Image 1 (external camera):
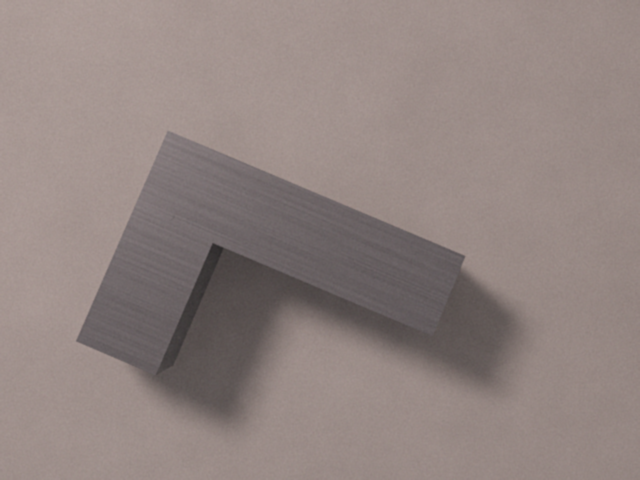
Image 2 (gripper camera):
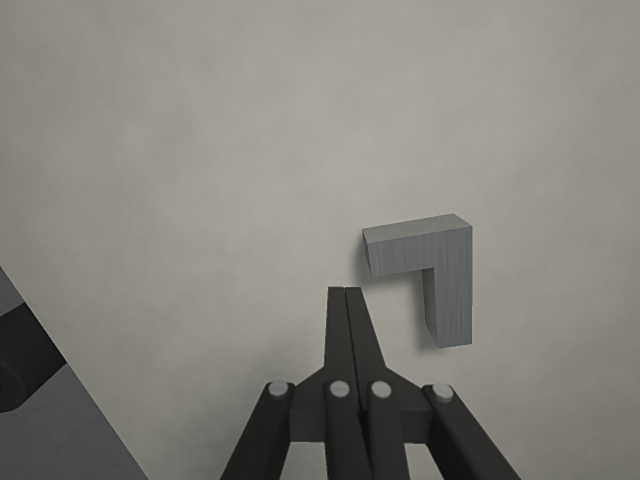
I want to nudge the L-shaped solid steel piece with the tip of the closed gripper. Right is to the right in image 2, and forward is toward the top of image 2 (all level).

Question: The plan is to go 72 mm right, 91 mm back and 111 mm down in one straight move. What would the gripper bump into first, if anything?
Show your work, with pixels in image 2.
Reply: Path of the gripper's tip: (343, 298) to (413, 318)
Height above the table: 137 mm to 25 mm
Nothing is in the way.
Answer: Nothing
